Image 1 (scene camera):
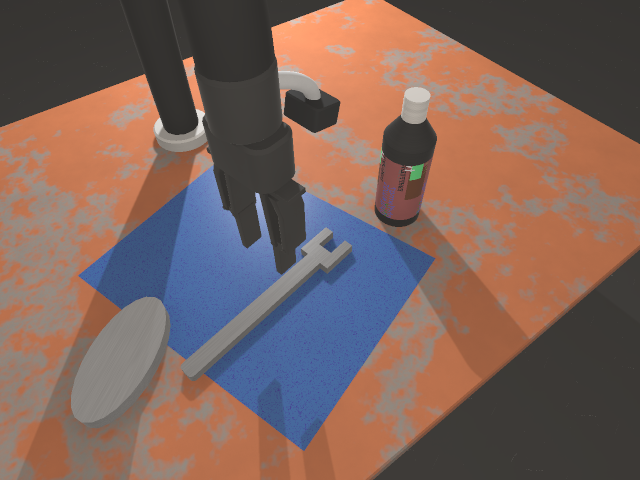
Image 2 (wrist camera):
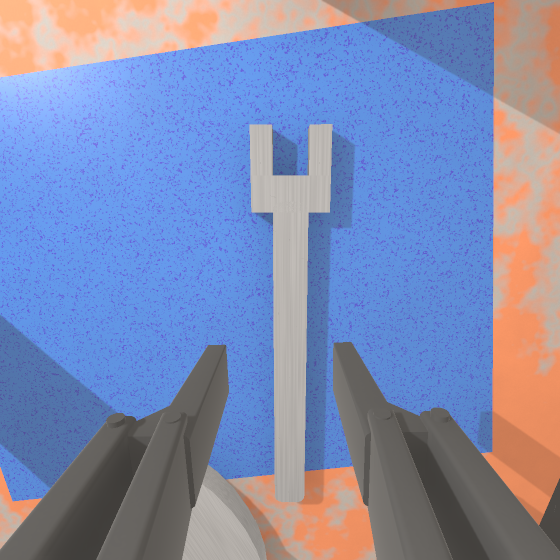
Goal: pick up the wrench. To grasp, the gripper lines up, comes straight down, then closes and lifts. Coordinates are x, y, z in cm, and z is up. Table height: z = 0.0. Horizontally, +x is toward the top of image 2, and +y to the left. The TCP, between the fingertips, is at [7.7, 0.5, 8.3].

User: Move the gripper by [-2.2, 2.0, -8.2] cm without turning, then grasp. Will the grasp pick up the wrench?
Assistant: No.

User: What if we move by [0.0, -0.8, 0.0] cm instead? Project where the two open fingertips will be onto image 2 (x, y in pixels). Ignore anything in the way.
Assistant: [245, 369] and [351, 367]

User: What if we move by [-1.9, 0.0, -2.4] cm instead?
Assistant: [236, 381] and [325, 379]

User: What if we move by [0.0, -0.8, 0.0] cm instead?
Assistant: [247, 369] and [352, 367]

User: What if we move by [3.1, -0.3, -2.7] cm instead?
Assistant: [239, 284] and [333, 282]
